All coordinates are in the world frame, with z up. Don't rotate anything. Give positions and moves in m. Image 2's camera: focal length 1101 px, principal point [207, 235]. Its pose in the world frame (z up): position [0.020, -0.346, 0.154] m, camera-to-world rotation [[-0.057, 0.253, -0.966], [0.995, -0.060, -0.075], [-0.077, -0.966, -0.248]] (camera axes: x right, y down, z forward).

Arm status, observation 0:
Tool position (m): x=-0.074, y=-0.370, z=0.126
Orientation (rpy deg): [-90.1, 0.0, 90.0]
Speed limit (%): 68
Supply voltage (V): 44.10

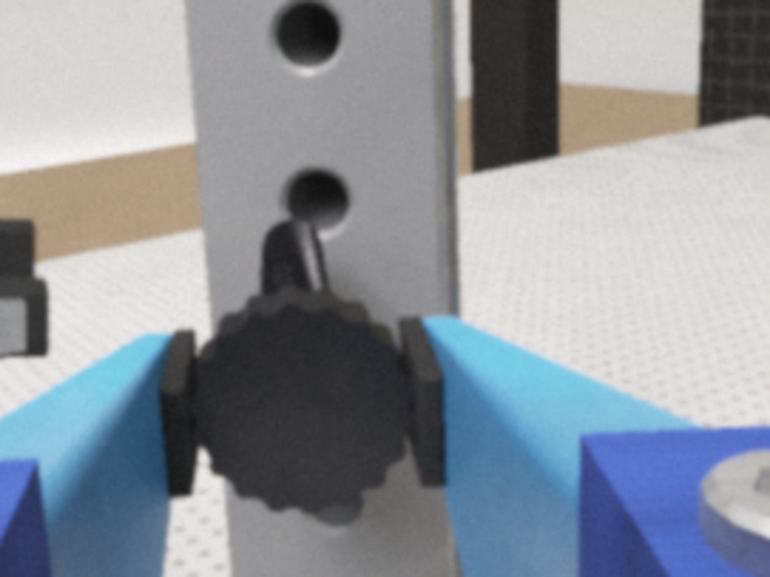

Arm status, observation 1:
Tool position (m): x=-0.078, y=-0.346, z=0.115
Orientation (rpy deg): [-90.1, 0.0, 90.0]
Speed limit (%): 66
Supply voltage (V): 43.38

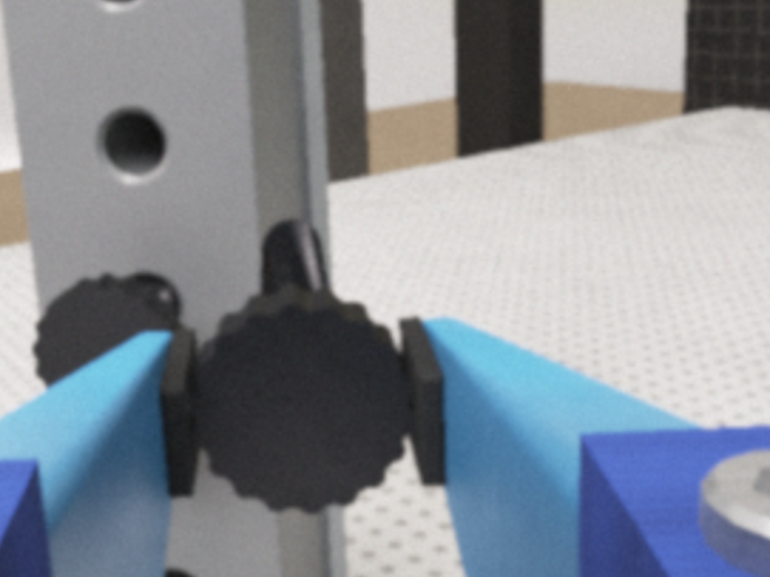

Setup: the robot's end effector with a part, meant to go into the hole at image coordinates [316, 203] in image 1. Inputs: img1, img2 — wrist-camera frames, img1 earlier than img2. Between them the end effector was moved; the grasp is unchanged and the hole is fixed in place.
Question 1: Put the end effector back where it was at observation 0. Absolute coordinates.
x=-0.074, y=-0.370, z=0.126
